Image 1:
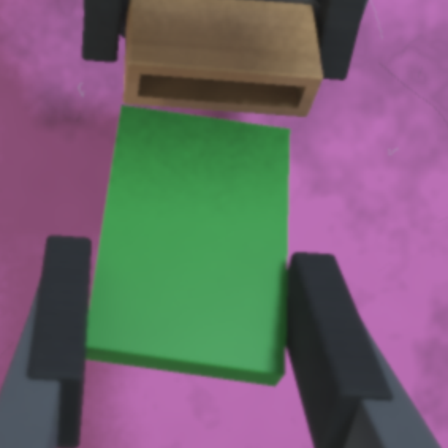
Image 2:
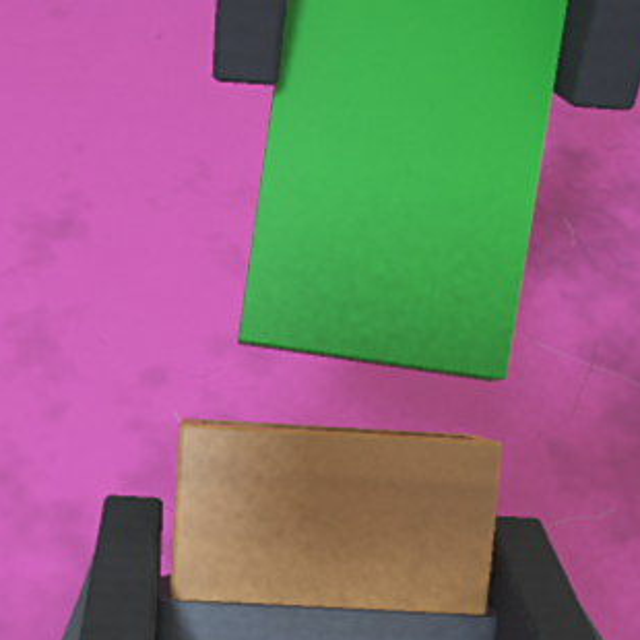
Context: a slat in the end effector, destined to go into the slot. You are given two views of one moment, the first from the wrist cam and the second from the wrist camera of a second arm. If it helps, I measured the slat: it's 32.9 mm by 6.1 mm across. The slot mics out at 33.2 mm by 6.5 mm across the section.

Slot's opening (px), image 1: (220, 91)
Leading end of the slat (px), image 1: (203, 125)
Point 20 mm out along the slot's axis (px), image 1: (224, 170)
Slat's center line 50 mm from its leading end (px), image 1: (181, 366)
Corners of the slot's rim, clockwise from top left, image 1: (140, 73), (306, 86), (297, 108), (137, 96)
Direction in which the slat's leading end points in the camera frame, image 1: [0.12, -0.86, 0.49]
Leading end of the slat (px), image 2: (368, 361)
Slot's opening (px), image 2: (335, 429)
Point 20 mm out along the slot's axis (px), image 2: (347, 265)
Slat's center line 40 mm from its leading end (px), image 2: (418, 33)
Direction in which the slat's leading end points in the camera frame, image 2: [-0.14, 0.99, 0.07]
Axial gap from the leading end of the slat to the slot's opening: 8.6 mm
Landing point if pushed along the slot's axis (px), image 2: (363, 430)
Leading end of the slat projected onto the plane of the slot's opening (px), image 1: (202, 93)

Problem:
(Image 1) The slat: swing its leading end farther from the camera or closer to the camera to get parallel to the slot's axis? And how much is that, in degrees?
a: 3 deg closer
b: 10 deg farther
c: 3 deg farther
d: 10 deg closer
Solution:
c

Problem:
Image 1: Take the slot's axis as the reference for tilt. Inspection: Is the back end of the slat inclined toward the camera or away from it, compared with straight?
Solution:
The back end is inclined 3° away from the camera.

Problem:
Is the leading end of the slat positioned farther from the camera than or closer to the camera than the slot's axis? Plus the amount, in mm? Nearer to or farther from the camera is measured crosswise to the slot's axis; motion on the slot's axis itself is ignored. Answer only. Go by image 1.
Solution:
Farther, 0.2 mm

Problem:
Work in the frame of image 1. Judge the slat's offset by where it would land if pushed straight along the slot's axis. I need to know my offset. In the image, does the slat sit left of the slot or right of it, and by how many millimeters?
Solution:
Left of it, 3.7 mm

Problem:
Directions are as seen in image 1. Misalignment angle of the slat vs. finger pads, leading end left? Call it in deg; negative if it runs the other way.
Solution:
-5

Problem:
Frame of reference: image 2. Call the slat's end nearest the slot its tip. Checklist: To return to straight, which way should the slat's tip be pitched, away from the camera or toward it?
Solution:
The tip should be pitched 5° away from the camera.

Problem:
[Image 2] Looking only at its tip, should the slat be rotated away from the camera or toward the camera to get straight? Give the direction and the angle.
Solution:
Away from the camera, 5°
